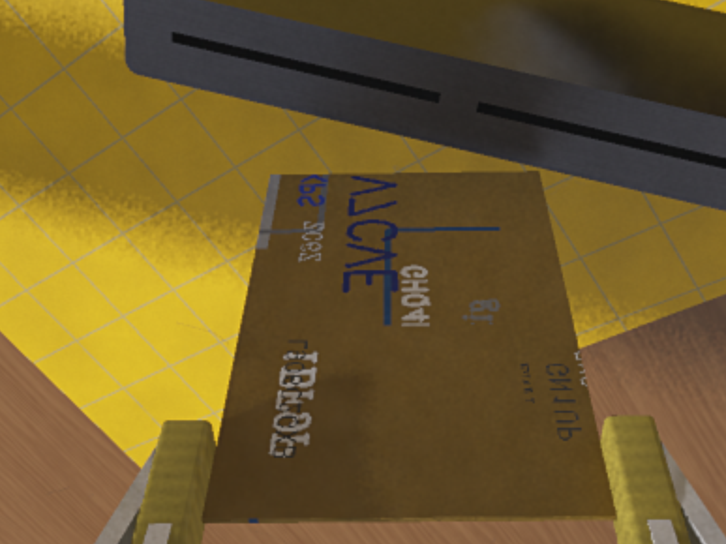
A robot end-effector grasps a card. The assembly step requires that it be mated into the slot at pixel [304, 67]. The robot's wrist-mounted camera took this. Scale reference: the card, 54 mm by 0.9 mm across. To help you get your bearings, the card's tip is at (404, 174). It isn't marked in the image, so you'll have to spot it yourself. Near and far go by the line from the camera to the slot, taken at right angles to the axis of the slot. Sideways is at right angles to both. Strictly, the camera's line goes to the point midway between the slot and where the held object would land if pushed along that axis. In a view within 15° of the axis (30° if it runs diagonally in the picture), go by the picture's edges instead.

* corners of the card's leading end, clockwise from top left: (277, 174), (532, 170), (531, 174), (277, 178)
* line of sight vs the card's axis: 31.2°
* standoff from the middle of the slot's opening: 7.7 mm
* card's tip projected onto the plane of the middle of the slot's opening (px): (411, 156)
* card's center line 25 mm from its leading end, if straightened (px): (379, 240)

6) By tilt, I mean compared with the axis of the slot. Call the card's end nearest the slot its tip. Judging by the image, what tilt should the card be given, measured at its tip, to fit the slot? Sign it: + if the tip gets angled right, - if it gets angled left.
10.6°

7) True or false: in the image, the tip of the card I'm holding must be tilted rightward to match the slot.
True

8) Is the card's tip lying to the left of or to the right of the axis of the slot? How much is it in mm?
right, 27.3 mm

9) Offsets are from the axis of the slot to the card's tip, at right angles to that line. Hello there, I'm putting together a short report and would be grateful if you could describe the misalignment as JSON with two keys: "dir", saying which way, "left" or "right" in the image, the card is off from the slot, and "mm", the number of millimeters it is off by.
{"dir": "right", "mm": 27.3}

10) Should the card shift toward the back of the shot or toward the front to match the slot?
Toward the front

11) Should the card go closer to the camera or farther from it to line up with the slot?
Closer

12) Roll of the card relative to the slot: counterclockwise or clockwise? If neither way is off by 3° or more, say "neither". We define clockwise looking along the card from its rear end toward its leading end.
counterclockwise

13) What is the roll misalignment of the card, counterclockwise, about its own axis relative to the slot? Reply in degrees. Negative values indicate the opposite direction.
+9.7
